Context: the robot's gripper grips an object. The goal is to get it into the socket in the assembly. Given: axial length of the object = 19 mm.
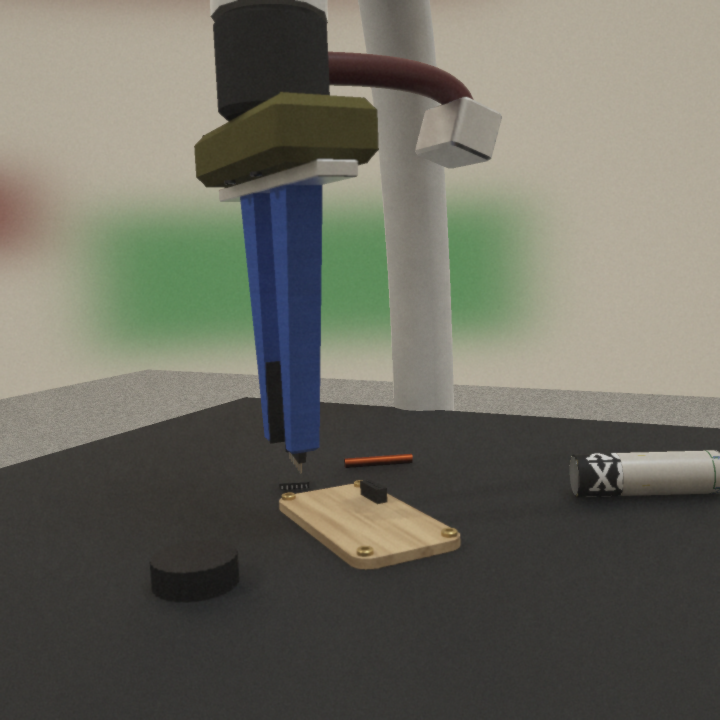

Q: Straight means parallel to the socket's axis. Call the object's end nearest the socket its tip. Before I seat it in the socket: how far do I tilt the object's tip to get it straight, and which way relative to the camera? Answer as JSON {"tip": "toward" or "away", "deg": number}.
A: {"tip": "toward", "deg": 19}
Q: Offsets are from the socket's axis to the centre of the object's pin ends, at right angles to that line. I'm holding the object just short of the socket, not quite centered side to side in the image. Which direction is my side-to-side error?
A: Leftward.
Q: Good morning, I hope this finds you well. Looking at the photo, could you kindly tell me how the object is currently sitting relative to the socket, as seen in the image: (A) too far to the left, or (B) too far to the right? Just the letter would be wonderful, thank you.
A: A
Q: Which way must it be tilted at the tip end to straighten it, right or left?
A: right
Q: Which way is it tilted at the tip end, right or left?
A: left
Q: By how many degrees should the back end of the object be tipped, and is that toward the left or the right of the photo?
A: 4°, toward the left.
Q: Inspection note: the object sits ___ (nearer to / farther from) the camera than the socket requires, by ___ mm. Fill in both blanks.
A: Nearer to, 17.1 mm
